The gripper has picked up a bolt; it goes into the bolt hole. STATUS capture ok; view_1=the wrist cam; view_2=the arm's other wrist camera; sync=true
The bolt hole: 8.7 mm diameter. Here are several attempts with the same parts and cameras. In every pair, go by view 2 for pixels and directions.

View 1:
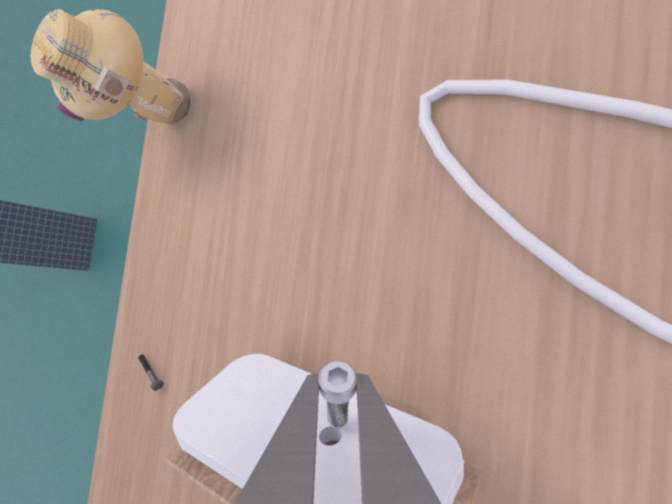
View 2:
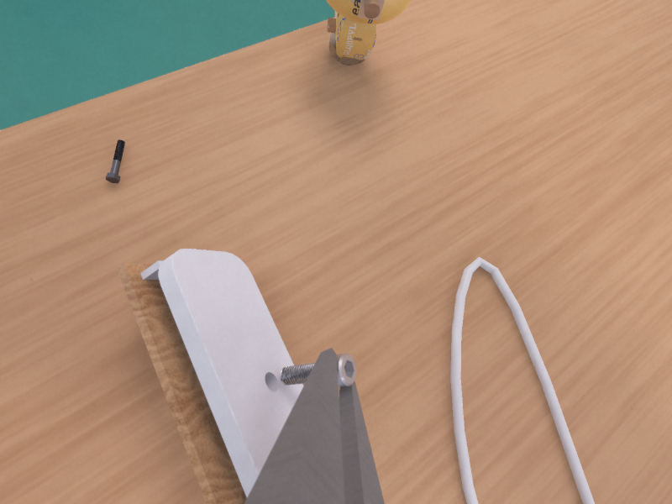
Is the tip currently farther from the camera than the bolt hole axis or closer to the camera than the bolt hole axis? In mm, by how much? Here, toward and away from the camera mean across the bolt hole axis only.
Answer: 5.1 mm farther
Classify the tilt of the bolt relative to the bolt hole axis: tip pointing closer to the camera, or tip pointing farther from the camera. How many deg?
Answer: 11.8 degrees farther
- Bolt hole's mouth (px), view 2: (271, 381)
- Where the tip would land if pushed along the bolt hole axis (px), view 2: (278, 379)
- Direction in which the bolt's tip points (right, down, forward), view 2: [-0.83, 0.24, 0.51]

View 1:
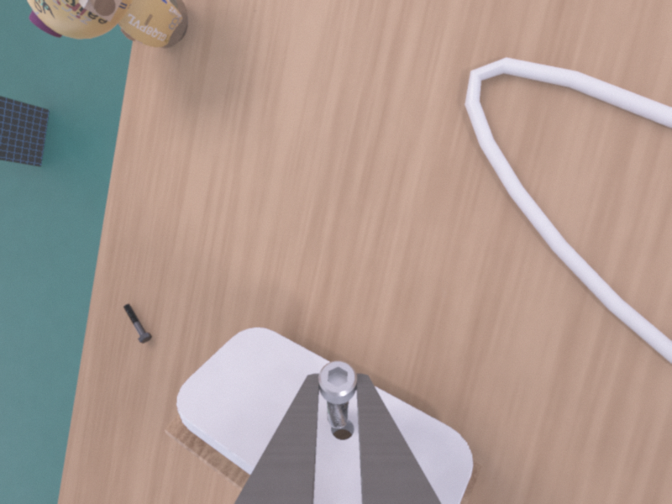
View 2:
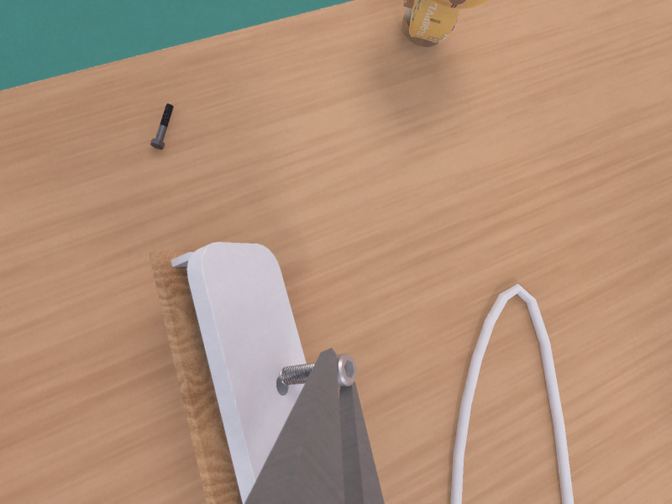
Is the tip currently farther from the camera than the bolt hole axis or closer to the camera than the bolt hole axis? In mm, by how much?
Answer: 1.1 mm farther
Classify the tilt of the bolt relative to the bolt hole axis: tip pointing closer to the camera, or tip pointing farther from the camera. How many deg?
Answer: 5.7 degrees farther
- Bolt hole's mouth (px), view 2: (282, 385)
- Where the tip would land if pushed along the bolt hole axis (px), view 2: (282, 376)
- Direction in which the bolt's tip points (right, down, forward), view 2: [-0.83, 0.24, 0.51]

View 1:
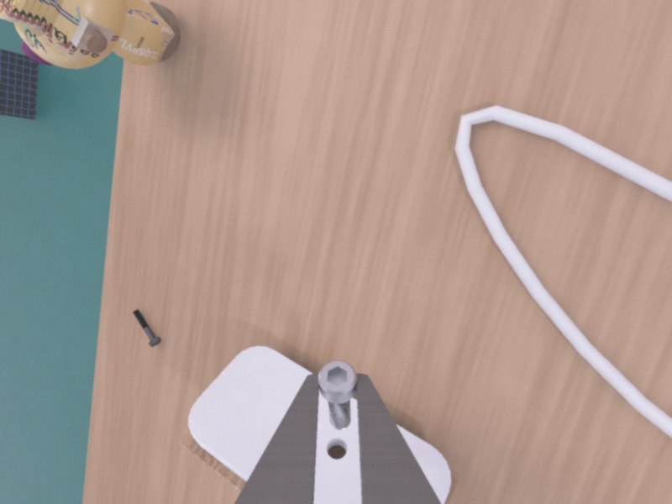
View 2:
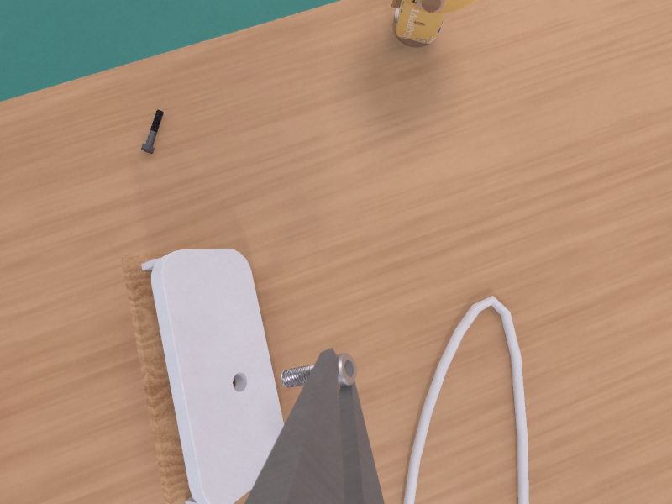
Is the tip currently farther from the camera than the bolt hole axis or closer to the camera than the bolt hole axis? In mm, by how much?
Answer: 1.5 mm farther
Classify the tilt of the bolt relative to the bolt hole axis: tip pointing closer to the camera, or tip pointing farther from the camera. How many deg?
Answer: 0.6 degrees farther
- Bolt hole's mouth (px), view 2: (240, 382)
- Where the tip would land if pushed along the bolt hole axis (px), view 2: (242, 382)
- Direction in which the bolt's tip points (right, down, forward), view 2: [-0.82, 0.28, 0.51]
